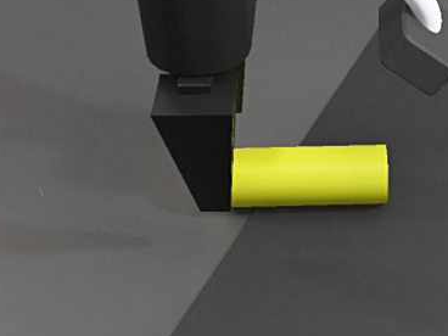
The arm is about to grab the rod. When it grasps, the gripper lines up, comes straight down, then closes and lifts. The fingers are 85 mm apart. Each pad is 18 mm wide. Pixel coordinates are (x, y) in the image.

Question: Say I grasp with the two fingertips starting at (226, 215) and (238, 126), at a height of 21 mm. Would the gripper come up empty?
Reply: No.
